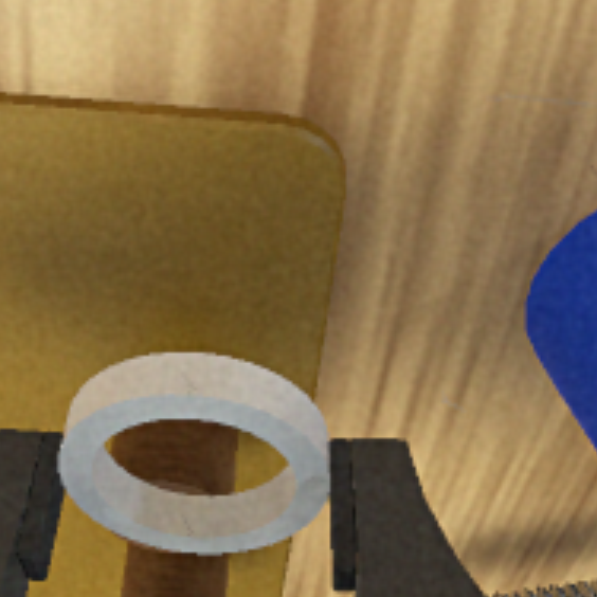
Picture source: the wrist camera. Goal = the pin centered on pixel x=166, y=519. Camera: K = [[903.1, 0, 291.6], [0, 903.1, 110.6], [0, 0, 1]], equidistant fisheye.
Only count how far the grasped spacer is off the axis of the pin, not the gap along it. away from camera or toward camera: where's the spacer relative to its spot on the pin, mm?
toward camera, 29 mm

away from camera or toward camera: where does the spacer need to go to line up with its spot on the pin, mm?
away from camera, 29 mm

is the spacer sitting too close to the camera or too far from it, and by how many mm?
too close to the camera, 29 mm

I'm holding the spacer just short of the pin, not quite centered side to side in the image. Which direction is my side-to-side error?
Rightward.
